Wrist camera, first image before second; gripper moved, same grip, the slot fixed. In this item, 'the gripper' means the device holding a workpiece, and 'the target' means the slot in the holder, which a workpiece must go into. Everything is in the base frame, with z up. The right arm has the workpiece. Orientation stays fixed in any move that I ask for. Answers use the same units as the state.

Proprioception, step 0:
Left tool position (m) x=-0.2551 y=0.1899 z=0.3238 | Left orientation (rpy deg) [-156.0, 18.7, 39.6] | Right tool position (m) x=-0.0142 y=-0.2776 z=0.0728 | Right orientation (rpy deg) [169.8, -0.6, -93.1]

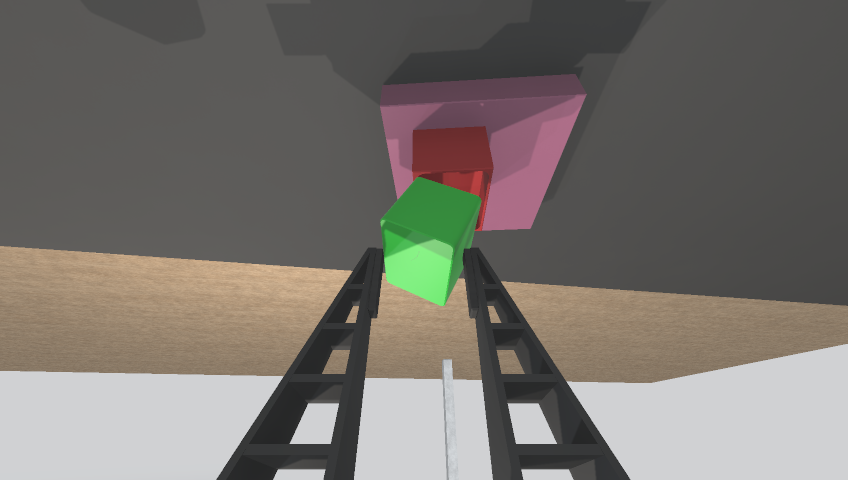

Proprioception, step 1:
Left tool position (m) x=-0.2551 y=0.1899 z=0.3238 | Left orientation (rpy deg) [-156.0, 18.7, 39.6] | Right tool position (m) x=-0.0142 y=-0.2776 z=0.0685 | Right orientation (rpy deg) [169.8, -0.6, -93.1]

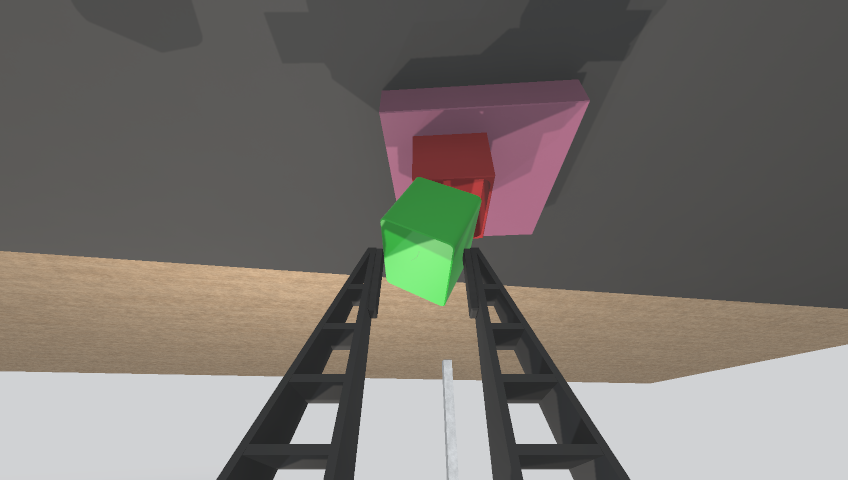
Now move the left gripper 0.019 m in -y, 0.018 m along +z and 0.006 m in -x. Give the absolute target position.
x=-0.2611 y=0.1709 z=0.3418
